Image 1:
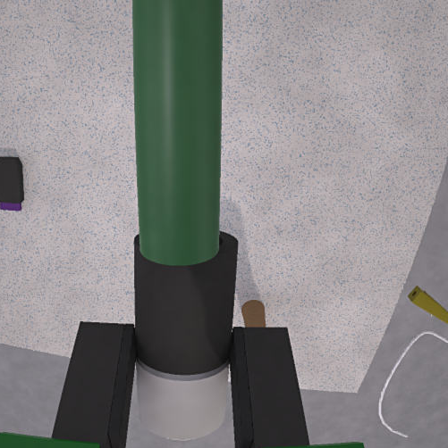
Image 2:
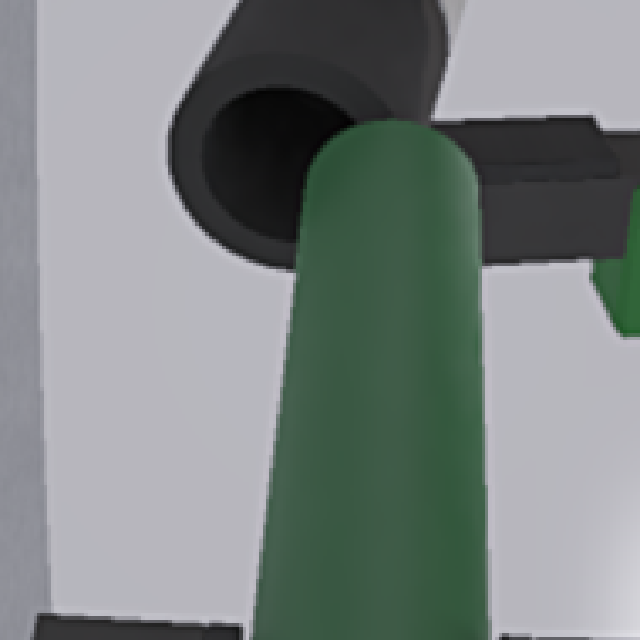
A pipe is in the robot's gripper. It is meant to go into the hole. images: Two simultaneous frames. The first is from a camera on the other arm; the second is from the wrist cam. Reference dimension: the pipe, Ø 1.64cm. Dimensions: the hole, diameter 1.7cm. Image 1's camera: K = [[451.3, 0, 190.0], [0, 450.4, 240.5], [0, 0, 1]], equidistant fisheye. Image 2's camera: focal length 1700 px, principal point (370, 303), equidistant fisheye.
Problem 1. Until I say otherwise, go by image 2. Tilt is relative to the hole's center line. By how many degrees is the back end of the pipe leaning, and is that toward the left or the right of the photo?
8°, toward the right.

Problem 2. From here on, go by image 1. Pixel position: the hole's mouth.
(186, 239)

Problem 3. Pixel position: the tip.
(179, 247)

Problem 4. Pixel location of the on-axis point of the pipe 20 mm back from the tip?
(178, 153)

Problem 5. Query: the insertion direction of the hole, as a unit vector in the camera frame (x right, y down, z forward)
[-0.03, 0.96, 0.28]

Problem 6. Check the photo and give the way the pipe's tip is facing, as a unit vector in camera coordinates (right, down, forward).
[0.00, 0.91, 0.40]

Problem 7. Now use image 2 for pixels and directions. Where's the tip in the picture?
(392, 195)

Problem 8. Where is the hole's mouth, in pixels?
(287, 166)

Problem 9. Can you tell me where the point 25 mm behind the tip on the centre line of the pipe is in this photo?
(384, 356)

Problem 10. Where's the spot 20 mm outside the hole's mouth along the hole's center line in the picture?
(240, 277)

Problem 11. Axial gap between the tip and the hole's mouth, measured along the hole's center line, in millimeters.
1.2 mm

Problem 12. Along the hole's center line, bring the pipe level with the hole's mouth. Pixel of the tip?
(393, 189)

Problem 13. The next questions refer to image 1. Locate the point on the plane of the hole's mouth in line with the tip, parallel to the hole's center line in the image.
(179, 253)
